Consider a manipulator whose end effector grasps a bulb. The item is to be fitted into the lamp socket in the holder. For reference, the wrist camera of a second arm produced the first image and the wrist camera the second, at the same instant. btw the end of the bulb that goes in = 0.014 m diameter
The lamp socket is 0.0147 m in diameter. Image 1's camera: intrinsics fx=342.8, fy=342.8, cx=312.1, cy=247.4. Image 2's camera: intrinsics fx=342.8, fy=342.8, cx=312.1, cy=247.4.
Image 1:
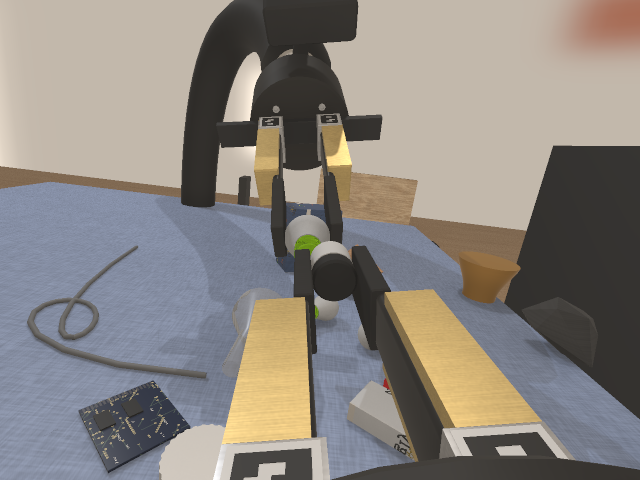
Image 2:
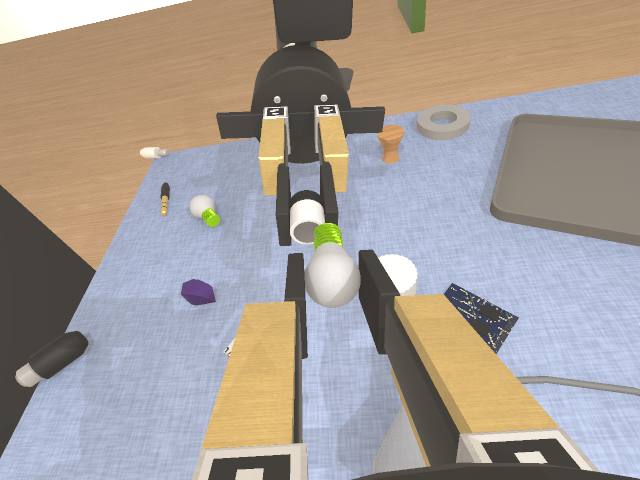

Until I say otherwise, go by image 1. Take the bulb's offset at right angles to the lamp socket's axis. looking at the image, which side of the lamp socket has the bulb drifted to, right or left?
left
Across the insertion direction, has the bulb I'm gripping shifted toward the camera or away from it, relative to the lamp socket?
It has shifted toward the camera.
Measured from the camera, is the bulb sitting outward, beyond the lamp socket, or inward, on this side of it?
Inward
